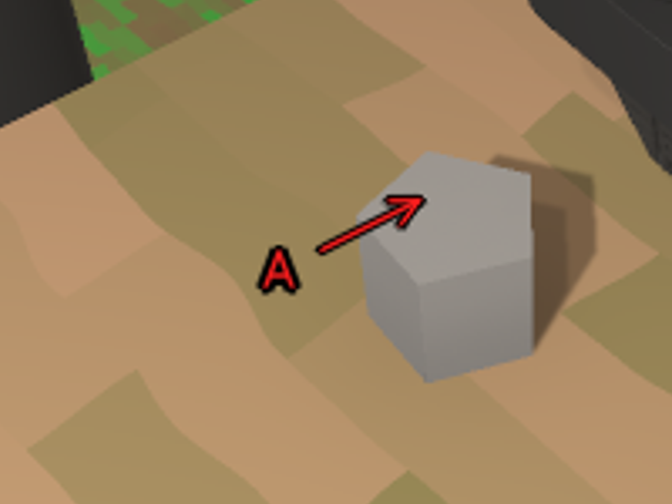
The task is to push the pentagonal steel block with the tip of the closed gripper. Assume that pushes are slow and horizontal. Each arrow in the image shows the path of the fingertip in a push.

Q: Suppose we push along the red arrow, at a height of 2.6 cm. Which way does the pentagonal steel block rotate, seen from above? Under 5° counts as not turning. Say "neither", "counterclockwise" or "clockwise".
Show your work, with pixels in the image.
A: The push goes from (320, 250) to (419, 200).
In the image, it goes mostly right.
The center of mass is at (455, 266). Projected to the push's height, it's at (455, 251).
The push's line passes above the center of mass.
Pushing right, above the center of mass, turns it clockwise.
Answer: clockwise
